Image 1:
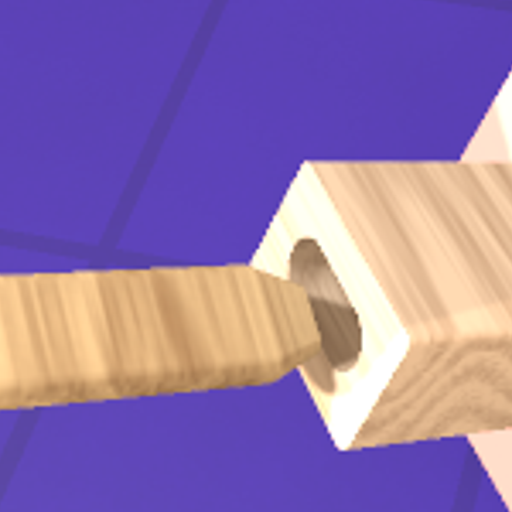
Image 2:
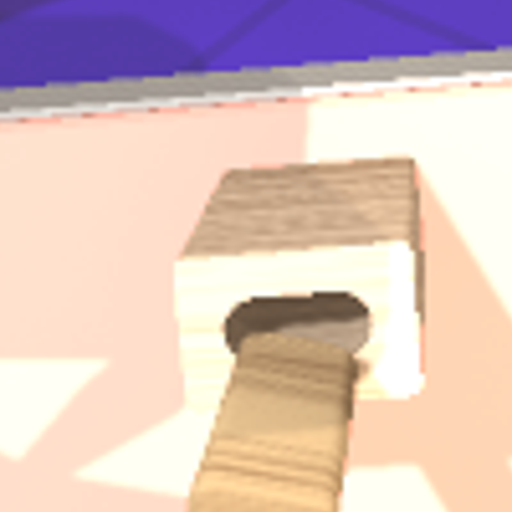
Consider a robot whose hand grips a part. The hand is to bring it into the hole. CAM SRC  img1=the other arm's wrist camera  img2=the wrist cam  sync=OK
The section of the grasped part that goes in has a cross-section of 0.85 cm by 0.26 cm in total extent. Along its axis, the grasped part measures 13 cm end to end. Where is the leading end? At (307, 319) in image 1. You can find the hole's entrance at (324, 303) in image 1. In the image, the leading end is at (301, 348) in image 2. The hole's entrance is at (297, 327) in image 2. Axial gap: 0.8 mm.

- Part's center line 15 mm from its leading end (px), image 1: (103, 334)
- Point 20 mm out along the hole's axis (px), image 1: (45, 321)
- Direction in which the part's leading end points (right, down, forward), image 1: [0.77, 0.04, 0.64]
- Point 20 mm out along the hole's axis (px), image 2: (282, 387)
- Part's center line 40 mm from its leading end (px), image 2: (268, 488)
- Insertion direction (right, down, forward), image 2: [0.01, -0.24, 0.97]
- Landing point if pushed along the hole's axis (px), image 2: (302, 346)
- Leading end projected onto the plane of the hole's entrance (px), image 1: (317, 319)

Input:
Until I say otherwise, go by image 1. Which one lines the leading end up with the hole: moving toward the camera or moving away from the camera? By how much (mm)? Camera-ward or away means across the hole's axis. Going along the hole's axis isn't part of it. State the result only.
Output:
Toward, 1.0 mm

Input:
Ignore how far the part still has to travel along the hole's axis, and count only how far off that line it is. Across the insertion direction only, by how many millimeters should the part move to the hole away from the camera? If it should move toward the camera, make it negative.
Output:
-1.0 mm

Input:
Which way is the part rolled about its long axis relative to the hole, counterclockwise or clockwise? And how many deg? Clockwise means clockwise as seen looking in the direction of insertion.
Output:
Clockwise, 15 deg

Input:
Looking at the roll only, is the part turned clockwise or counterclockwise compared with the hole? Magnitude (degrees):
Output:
Clockwise, 15 deg

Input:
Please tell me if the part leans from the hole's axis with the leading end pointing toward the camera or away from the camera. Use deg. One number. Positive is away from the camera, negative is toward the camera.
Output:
0
